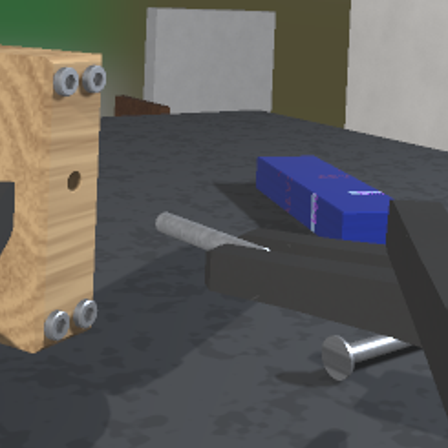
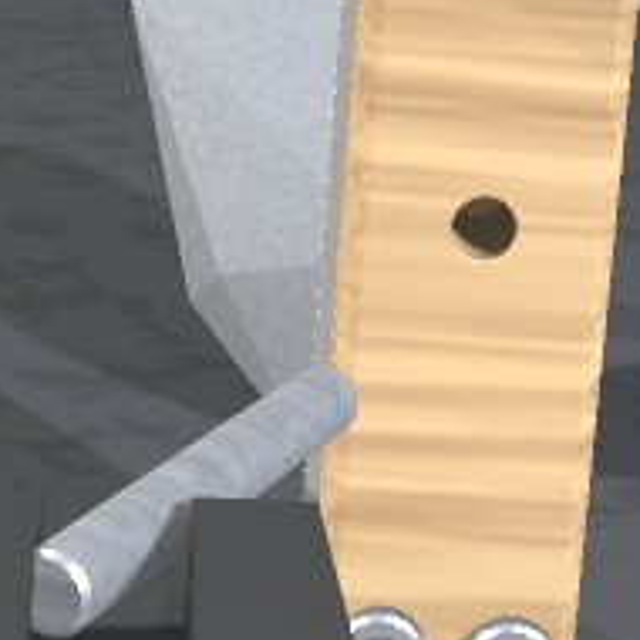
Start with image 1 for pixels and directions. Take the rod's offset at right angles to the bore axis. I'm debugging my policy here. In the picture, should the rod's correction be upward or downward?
Upward
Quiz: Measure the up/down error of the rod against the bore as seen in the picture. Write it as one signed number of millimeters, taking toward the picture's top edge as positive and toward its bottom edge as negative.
-5 mm
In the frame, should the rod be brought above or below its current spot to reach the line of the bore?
Above
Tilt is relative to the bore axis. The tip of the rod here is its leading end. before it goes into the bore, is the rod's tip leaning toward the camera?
no
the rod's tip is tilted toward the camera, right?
no
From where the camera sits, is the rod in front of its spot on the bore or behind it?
in front
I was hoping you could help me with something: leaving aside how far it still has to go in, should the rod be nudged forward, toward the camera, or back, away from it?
back
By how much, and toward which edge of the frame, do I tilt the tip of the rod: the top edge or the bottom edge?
5.1° toward the bottom edge
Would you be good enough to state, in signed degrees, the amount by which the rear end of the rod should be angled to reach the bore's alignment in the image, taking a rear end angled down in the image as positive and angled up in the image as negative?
-5.1°
